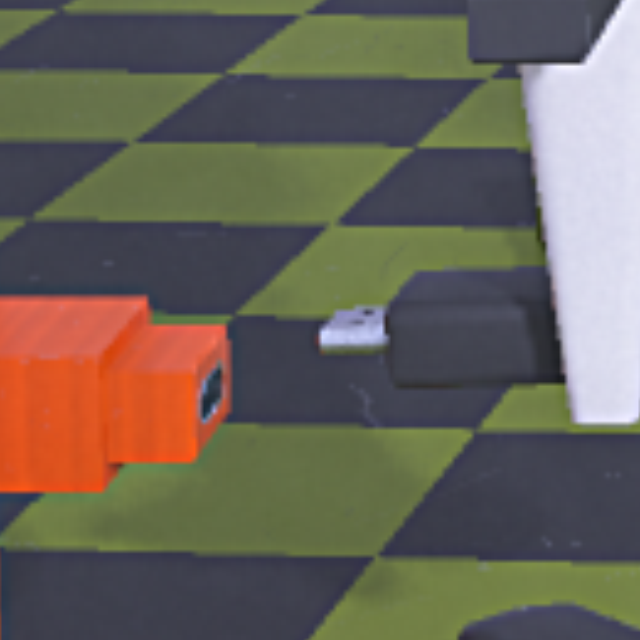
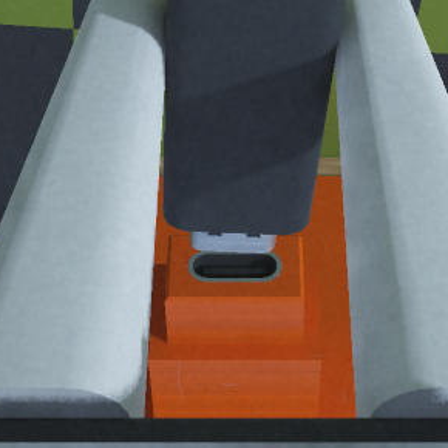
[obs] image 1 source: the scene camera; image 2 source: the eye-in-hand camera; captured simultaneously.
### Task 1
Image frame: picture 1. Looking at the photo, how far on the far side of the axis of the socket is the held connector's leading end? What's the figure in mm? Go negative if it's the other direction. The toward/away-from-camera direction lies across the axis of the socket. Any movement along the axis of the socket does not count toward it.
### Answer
-1.6

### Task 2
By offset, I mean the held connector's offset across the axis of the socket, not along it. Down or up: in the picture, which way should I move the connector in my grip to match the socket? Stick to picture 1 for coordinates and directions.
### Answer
down

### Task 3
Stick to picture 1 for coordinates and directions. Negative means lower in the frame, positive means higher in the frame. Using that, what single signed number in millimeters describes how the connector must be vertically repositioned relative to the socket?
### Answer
-5.5 mm

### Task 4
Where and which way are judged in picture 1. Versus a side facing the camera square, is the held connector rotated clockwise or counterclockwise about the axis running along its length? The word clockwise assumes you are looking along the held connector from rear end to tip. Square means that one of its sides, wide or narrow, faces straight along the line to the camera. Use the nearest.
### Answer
Counterclockwise

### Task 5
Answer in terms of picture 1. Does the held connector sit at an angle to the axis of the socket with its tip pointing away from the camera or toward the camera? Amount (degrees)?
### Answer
Away, 4 degrees

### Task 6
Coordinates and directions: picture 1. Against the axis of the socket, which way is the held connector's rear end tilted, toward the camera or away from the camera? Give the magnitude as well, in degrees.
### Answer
Toward, 4 degrees

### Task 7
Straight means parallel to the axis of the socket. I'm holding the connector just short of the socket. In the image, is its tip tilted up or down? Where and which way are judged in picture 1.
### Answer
Down

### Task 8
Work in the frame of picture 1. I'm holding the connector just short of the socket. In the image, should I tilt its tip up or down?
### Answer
Up
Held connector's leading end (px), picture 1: [329, 332]
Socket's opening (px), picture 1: [212, 392]
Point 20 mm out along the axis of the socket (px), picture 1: [425, 391]
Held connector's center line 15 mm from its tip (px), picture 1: [487, 326]
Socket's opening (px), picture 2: [234, 265]
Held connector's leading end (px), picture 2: [232, 242]
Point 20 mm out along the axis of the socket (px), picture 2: [233, 137]
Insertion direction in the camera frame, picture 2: [0.00, 0.72, 0.70]
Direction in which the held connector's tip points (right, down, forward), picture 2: [-0.06, 0.68, 0.73]
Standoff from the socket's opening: 11.1 mm
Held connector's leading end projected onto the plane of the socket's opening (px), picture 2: [233, 310]
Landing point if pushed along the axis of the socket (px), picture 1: [210, 332]
